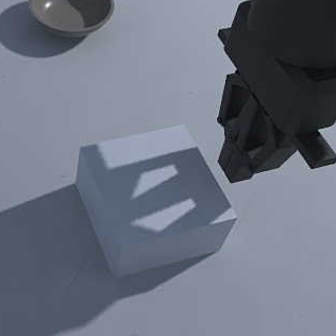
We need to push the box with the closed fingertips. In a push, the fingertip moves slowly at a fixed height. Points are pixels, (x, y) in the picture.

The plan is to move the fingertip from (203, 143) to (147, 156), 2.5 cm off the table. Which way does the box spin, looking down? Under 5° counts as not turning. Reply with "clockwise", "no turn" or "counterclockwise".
counterclockwise
